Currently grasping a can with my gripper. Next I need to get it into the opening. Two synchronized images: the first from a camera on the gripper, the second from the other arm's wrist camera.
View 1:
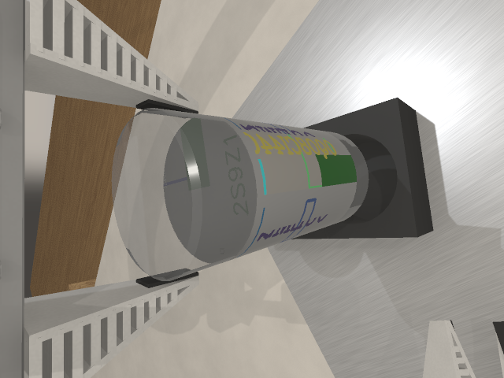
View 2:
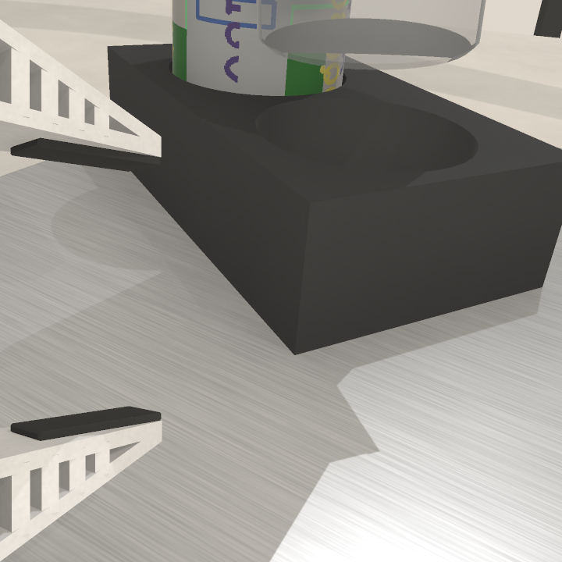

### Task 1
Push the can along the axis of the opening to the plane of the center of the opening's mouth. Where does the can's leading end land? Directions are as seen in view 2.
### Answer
(355, 122)
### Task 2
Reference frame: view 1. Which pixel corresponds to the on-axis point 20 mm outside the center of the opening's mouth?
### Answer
(335, 178)
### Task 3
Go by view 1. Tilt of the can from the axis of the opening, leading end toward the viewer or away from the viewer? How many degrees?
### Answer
0.7° away
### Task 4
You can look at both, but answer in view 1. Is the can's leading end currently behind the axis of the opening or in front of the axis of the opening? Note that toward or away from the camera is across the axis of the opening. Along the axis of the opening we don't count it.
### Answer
Behind
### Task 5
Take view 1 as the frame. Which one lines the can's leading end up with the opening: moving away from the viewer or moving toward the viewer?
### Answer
Toward
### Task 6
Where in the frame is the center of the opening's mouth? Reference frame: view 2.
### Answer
(366, 130)
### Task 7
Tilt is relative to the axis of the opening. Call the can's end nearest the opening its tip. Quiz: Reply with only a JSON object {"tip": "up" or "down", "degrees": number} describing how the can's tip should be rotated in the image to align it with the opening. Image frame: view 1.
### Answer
{"tip": "down", "degrees": 4.7}
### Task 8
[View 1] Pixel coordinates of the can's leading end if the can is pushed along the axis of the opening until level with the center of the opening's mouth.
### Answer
(340, 179)
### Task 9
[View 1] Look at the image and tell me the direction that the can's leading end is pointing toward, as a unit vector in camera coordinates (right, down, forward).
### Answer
[0.69, -0.08, 0.72]
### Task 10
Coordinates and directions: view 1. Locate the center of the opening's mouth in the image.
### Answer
(348, 179)
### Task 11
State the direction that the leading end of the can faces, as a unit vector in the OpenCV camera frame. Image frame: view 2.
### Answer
[0.00, 0.84, 0.54]
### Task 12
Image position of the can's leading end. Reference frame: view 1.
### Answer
(323, 178)
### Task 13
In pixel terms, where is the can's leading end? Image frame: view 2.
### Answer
(366, 40)
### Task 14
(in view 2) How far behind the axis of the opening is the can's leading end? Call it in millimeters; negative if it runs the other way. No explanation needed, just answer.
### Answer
5.7
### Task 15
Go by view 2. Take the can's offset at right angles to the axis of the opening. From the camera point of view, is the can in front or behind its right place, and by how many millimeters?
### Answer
Behind, 5.7 mm
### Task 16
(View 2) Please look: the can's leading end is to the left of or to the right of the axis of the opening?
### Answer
Left
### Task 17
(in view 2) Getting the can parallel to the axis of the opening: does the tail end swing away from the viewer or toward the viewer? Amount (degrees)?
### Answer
2.6° away
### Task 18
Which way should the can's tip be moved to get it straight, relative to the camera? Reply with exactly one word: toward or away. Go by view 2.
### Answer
toward
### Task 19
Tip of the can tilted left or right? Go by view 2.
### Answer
Right
